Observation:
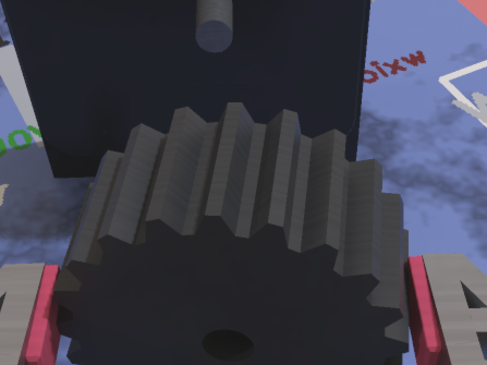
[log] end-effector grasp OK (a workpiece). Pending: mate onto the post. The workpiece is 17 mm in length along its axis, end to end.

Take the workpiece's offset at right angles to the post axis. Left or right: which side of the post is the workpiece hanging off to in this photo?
right

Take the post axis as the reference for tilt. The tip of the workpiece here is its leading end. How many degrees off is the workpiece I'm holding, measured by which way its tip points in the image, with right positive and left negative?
7°

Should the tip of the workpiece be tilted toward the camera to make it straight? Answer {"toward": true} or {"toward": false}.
{"toward": true}

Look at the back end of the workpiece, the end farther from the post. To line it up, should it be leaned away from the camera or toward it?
Away

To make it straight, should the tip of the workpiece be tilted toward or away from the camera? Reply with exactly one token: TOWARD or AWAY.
TOWARD
